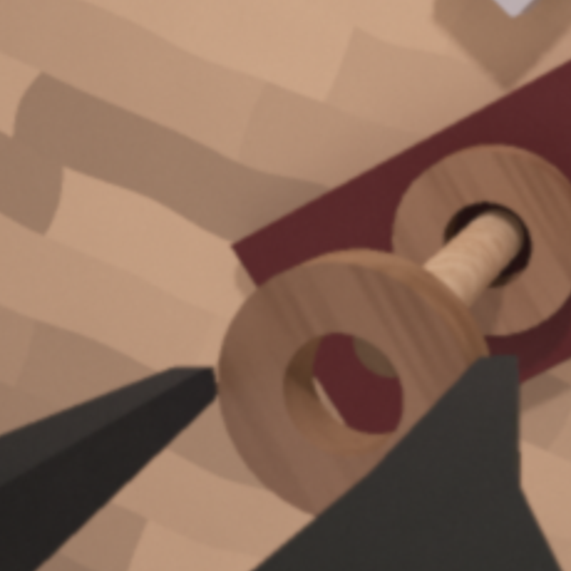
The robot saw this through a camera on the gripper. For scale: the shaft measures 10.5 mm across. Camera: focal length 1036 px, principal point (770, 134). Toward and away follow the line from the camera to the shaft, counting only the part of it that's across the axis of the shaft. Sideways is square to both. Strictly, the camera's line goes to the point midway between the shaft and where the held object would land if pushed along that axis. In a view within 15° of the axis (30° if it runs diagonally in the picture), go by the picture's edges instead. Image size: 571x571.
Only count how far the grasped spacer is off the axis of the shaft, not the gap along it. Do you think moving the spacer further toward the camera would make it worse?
No

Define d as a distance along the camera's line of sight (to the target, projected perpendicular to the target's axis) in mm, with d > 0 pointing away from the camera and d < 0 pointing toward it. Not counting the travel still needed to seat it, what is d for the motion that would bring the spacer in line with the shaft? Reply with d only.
-3.1
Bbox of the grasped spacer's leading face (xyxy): [250, 249, 493, 499]
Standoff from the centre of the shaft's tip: 4.6 mm
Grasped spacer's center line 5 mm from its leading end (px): (351, 388)
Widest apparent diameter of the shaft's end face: 72 px
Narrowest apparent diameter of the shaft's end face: 66 px
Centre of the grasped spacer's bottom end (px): (370, 376)
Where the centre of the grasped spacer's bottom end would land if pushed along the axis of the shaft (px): (382, 363)
